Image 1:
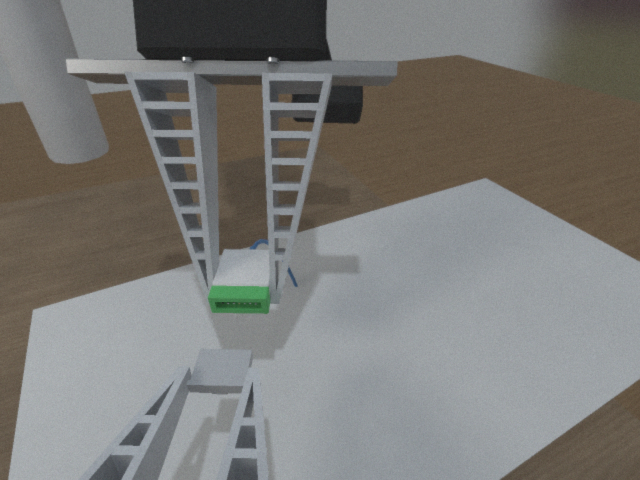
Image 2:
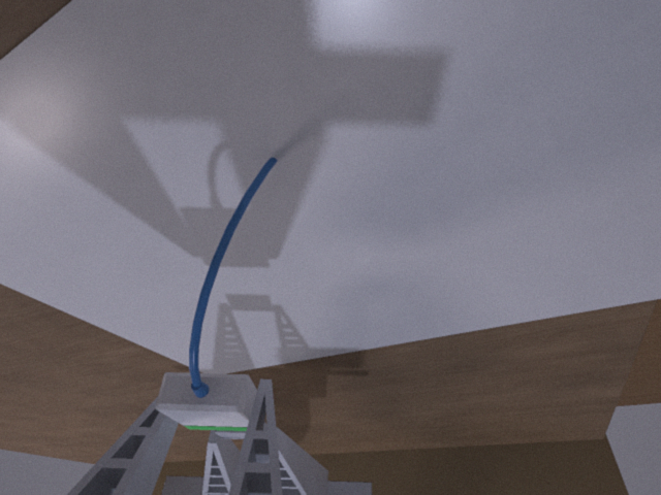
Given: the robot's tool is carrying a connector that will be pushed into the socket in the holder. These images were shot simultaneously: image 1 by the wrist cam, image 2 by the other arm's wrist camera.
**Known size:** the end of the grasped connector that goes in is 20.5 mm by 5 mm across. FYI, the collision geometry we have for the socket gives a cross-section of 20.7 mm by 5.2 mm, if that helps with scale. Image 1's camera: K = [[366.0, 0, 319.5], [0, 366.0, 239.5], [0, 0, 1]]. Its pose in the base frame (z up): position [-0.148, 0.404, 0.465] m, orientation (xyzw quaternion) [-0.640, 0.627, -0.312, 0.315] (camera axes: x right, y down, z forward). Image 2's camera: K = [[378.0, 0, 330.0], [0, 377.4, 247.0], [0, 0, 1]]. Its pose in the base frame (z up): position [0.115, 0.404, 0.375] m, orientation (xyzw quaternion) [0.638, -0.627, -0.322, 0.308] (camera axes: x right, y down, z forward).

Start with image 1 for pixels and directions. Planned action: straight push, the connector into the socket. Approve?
Yes. It's lined up and straight, so guide it straight in.

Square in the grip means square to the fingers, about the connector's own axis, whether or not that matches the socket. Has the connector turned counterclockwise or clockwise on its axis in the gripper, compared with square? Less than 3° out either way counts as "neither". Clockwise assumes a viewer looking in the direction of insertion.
neither

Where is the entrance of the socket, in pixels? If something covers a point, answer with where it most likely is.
(238, 306)

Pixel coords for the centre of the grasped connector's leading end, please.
(227, 352)

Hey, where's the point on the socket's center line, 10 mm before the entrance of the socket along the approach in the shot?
(234, 324)

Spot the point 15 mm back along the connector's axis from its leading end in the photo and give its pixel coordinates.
(218, 387)

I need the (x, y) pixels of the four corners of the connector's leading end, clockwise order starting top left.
(200, 348), (251, 349), (253, 356), (202, 355)

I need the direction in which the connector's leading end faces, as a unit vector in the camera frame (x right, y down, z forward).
[0.02, -0.64, 0.77]

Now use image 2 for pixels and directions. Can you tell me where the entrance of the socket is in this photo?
(227, 414)

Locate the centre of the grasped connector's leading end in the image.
(239, 426)

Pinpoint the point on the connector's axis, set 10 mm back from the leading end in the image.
(243, 430)

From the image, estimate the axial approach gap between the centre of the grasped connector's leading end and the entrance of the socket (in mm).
24 mm

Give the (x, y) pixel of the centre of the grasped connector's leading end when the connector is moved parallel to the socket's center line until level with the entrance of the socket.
(227, 414)

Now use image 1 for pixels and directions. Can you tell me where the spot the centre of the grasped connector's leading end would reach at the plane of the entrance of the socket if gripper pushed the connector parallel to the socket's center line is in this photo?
(238, 306)
